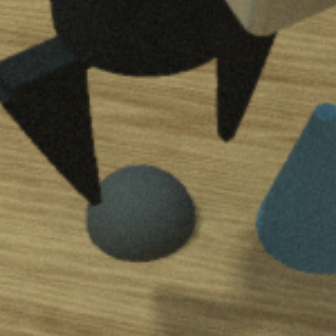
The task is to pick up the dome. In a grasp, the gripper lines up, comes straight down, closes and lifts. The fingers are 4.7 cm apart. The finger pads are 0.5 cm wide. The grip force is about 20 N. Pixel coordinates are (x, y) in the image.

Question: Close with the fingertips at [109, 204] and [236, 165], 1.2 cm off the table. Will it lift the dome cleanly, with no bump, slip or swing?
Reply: No
